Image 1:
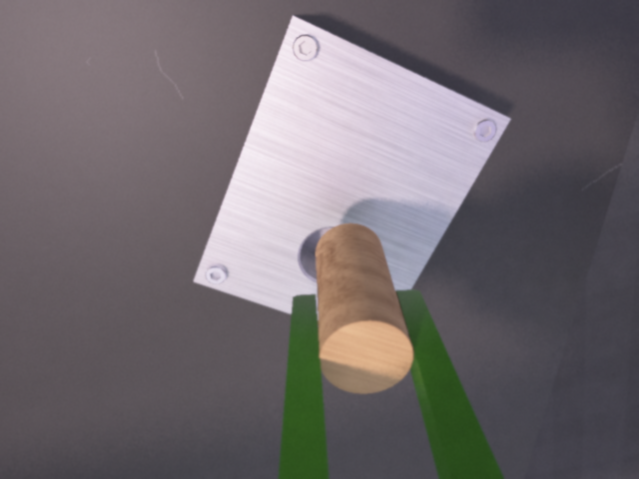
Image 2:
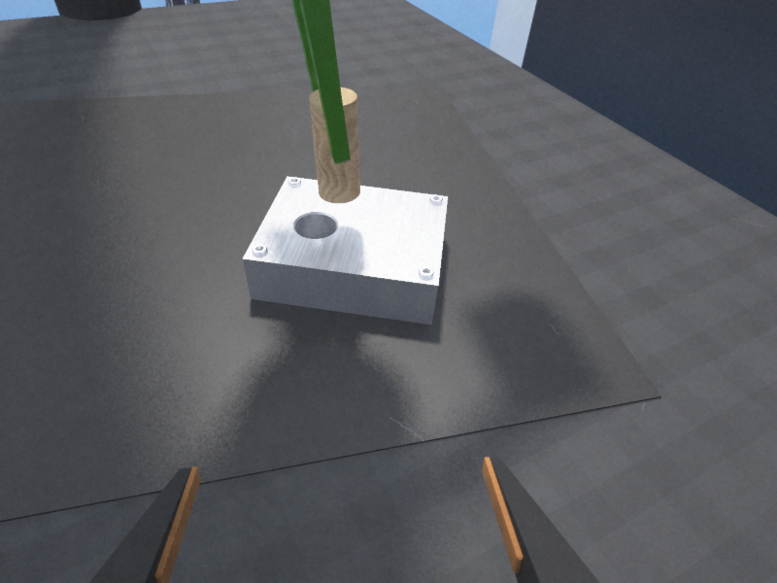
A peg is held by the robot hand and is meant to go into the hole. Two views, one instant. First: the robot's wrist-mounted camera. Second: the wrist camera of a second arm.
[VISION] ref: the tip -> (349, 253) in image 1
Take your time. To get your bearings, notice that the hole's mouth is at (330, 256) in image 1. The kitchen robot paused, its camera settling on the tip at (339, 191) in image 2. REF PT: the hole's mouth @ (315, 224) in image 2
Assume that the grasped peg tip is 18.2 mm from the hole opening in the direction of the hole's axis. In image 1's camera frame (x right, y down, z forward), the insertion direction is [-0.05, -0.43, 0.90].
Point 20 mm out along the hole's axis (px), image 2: (313, 186)
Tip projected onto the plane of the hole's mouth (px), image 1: (342, 225)
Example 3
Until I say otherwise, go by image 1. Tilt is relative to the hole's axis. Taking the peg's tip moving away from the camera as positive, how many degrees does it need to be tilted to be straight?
2°
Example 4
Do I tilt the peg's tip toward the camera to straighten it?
No.
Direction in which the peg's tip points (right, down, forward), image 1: [-0.02, -0.46, 0.89]
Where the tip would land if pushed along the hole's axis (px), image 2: (340, 226)
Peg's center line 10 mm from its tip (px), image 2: (338, 170)
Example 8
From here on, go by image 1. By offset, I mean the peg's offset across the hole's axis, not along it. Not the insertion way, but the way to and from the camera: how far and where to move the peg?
9.5 mm farther from the camera
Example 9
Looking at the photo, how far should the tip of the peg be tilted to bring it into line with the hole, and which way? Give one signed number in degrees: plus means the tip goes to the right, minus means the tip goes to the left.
-2°
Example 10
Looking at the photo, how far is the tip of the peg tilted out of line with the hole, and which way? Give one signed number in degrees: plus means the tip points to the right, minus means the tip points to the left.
2°
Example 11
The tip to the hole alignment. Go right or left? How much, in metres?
Left, 0.0053 m
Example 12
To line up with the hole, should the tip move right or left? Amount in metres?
Left, 0.0053 m
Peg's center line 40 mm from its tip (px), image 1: (365, 356)
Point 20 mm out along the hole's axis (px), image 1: (335, 291)
